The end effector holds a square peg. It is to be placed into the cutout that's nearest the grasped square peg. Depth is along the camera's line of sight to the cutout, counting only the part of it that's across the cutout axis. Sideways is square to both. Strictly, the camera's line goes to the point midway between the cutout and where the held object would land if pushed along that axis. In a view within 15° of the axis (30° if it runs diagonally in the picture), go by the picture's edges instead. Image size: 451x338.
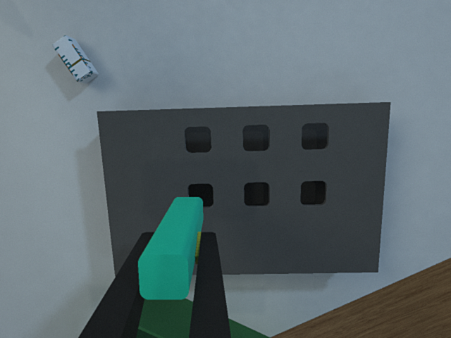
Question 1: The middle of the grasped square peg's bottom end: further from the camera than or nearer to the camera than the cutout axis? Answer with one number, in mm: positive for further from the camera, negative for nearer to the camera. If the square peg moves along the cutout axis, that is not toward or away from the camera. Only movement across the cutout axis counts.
-3.2
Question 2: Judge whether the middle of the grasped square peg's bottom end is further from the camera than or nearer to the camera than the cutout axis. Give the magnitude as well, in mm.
nearer, 3.2 mm
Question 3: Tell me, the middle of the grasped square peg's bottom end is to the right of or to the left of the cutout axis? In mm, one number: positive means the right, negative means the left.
-3.9
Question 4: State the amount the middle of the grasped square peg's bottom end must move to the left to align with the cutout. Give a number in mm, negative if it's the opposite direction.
-3.9
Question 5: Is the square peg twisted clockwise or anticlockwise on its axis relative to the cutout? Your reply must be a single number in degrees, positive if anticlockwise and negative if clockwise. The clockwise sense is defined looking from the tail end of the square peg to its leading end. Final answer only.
-1.8
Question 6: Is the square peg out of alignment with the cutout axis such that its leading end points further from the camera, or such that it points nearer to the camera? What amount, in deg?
further, 0.6°
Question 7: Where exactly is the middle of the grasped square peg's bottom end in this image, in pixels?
(188, 211)
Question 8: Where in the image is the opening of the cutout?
(200, 196)
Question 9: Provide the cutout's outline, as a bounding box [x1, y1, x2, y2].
[187, 183, 213, 208]
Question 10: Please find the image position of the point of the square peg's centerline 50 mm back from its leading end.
(174, 248)
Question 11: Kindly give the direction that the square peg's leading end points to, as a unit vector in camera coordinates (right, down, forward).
[0.00, -0.18, 0.98]
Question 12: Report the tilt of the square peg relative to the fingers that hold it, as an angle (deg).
20.7°
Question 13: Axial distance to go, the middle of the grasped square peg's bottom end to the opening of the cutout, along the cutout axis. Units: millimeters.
Unclear from this far: roughly 36 to 60 mm. A closer look would settle it.
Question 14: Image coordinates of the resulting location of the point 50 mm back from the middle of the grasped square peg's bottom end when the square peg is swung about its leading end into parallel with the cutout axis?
(171, 248)
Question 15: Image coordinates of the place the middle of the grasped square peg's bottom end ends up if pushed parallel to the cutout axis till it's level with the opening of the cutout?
(197, 190)
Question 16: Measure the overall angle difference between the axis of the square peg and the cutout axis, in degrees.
1.4°
